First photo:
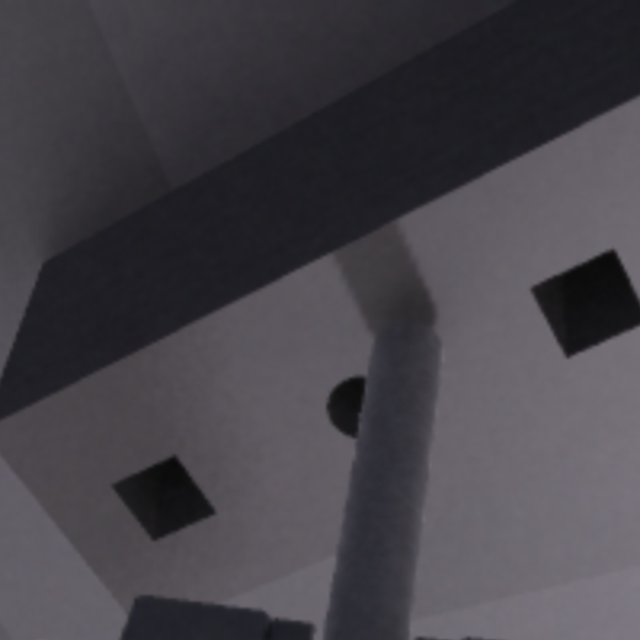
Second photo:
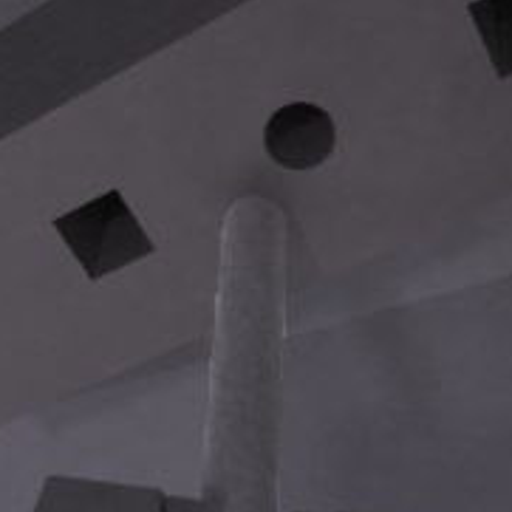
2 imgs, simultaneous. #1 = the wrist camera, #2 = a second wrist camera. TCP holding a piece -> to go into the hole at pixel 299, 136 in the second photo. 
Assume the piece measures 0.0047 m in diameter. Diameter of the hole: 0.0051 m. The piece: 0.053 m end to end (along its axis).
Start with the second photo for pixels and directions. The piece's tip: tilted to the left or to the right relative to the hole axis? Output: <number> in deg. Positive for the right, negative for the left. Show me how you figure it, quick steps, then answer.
Tip at [255, 225]
30 mm back along its center line: [239, 492]
If it were straight, that would be at [224, 488]
The difference has a component of 15.1 px to the right
At about 16.77 px/mm, that's 15.1 / 16.77 = 0.9 mm
Its rear end leans asin(0.9 / 30) = 2° that way, so its tip points to the left
So: -2
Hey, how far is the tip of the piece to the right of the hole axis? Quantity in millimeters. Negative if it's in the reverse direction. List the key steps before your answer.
Tip at [255, 225], hole at [299, 136]
Gap along the axis ≈ 2.2 mm
Pushed straight in, it lands at [257, 209]
Its miss has a component of 35.1 px to the left
Scale that way ≈ 13.9 px/mm
Offset = 35.1 / 13.9 = 2.5 mm
So: -2.5
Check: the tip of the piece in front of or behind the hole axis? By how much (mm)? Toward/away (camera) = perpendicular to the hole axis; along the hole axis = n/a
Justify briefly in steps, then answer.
The second photo: tip at [255, 225], hole at [299, 136]
The first photo: tip at [407, 352], hole at [363, 408]
Let g be the gap along the axis, d the offset away from the second photo's camera, and s the offset to the right in the second photo
s ≈ -2.5 mm
In the second photo it looks 6.2 mm out along the axis: 0.46 g + 0.89 d + 0.02 s = 6.2
In the first photo it looks -3.7 mm out along the axis: 0.55 g - 0.84 d + 0.02 s = -3.7
Solving: g = 2.3 mm, d = 5.8 mm
So: behind, 5.8 mm
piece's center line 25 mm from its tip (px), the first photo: [372, 591]
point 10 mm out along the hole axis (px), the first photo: [353, 494]
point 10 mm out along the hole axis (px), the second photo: [293, 209]
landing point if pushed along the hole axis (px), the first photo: [408, 334]
